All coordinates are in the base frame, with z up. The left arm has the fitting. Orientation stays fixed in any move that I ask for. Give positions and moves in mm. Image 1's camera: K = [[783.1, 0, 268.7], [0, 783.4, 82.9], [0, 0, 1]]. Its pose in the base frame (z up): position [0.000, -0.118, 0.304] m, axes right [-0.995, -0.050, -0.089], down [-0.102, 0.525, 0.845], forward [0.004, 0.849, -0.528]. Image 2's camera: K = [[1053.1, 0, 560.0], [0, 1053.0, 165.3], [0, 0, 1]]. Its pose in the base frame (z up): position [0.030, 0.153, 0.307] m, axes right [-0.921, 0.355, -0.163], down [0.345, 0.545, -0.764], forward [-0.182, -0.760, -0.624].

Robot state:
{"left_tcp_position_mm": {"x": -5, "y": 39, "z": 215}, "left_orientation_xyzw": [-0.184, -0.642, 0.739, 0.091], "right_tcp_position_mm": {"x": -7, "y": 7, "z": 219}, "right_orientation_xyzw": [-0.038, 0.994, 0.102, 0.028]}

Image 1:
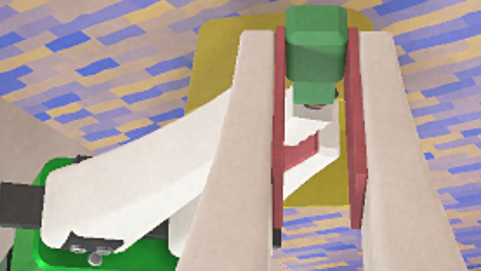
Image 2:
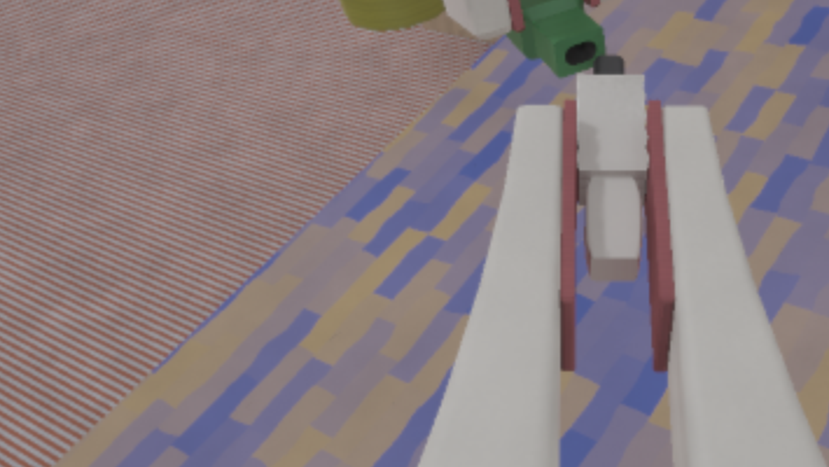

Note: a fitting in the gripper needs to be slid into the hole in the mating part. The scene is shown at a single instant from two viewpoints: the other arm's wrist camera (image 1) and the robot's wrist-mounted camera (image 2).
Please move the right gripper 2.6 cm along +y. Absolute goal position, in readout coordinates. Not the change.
{"x": -7, "y": 33, "z": 219}
